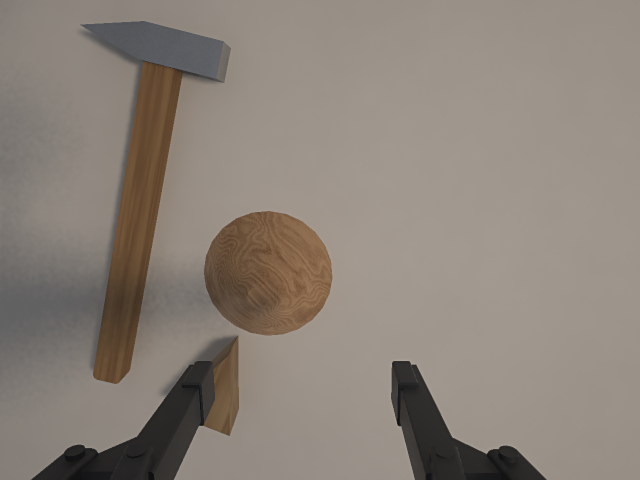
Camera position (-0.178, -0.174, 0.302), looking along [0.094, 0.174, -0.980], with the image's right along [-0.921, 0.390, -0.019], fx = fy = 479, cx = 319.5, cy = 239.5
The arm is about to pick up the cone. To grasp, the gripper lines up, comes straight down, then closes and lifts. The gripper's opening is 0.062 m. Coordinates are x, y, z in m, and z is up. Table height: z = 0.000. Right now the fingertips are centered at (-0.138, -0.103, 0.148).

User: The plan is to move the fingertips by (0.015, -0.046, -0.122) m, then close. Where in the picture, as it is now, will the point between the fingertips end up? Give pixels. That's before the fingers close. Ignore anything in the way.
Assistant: (258, 221)

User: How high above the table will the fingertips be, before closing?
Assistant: 0.026 m

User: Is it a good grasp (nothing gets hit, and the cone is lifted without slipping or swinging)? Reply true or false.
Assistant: false
